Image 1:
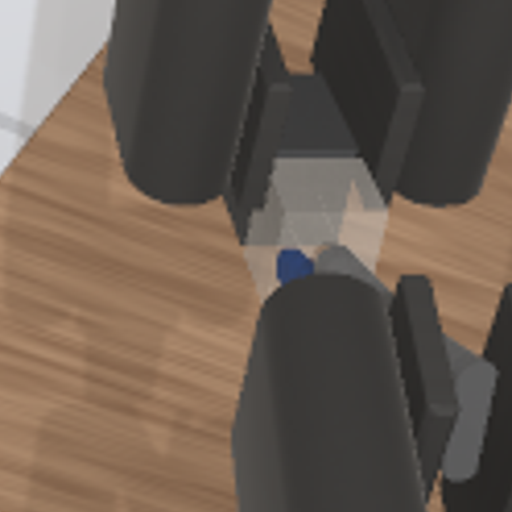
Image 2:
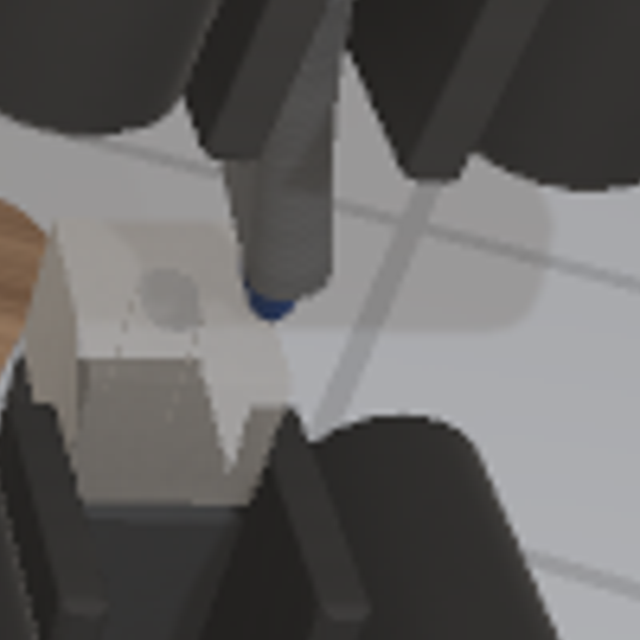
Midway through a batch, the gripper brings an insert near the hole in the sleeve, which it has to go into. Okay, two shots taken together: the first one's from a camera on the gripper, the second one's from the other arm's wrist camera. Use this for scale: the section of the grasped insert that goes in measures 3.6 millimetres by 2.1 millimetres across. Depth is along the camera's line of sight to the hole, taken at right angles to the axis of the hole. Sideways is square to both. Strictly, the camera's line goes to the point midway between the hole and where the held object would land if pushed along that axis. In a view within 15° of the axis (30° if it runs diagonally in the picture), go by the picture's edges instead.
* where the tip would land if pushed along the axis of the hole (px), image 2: [262, 314]
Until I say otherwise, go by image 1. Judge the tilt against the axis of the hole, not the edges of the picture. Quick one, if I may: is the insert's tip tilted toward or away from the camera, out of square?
Away
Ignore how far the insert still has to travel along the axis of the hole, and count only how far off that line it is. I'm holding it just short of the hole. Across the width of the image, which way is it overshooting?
To the left.
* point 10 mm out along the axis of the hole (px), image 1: [356, 334]
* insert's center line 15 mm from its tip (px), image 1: [378, 342]
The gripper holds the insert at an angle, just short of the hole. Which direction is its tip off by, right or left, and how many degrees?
Left, 17.1 degrees
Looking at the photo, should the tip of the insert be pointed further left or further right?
It should be pointed further right.
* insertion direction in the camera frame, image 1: [-0.07, -0.58, 0.81]
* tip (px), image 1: [285, 262]
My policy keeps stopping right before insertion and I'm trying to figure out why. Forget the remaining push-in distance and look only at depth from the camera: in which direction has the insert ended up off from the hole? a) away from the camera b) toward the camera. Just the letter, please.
b
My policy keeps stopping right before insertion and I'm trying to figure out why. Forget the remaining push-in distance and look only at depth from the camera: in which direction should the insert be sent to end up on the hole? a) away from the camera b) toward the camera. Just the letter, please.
a
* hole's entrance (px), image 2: [170, 299]
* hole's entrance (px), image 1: [325, 261]
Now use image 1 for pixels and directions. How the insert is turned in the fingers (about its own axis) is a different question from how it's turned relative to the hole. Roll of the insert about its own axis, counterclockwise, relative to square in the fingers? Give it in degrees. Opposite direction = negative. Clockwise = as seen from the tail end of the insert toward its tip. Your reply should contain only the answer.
3.0
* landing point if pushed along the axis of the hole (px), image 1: [281, 254]
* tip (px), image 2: [268, 296]
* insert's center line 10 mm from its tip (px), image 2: [275, 171]
